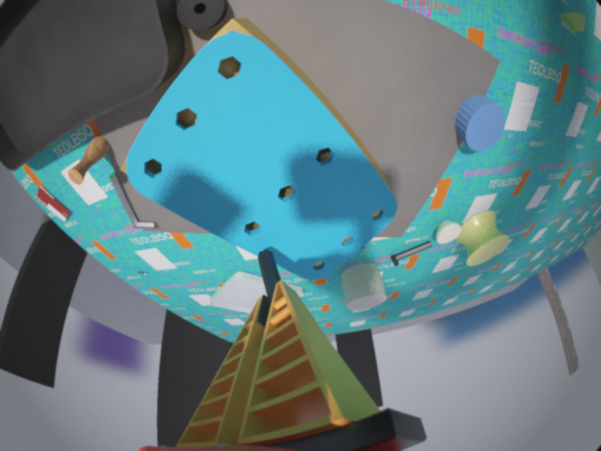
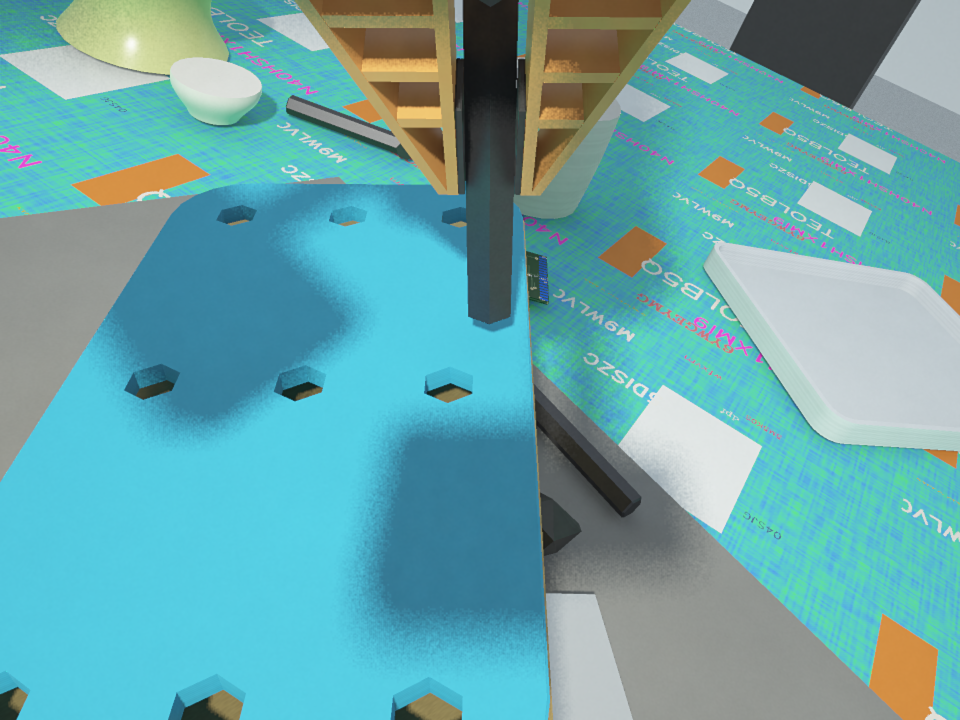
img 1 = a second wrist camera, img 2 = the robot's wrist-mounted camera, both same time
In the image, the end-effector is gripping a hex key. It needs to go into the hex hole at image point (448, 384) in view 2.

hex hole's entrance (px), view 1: (252, 228)
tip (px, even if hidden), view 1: (264, 254)
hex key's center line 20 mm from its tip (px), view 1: (272, 281)
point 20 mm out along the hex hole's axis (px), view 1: (258, 254)
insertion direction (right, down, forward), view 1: [-0.28, -0.61, 0.74]
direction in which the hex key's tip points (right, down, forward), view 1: [-0.29, -0.61, 0.74]
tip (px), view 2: (489, 311)
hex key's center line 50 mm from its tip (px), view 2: (490, 44)
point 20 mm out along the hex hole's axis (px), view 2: (445, 294)
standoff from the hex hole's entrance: 6.2 mm
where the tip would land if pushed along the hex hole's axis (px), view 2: (489, 337)
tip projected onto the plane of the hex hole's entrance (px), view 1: (262, 247)
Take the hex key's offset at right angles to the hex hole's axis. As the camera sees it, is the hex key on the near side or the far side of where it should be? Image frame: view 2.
the far side
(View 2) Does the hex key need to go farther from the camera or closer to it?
Closer to the camera, by 13.9 mm.
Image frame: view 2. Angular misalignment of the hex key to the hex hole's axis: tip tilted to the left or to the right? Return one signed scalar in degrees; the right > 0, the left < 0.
0.3
